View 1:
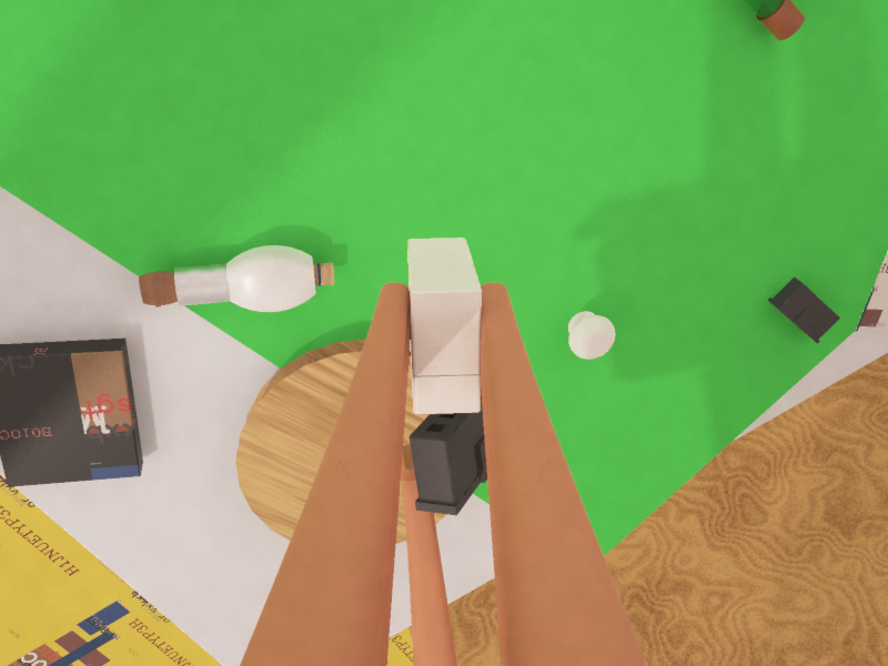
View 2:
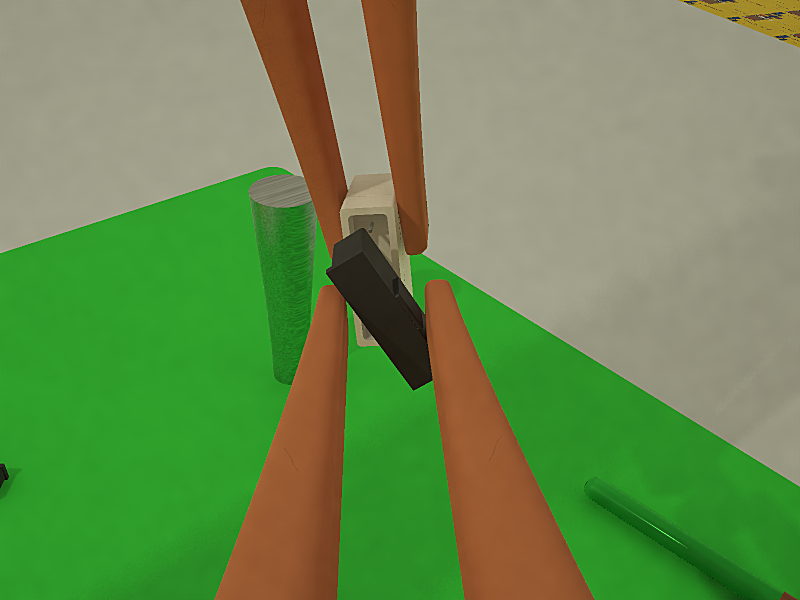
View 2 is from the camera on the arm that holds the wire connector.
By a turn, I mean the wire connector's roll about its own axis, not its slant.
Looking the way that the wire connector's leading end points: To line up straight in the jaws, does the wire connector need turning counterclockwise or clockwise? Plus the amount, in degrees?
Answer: Clockwise, 30 deg
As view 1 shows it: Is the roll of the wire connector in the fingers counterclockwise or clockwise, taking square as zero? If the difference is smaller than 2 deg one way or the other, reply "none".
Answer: Clockwise
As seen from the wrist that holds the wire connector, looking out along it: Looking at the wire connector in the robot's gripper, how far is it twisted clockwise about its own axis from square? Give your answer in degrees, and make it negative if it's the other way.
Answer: -30
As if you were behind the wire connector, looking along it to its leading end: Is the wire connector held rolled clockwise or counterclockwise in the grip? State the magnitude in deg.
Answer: Counterclockwise, 30 deg
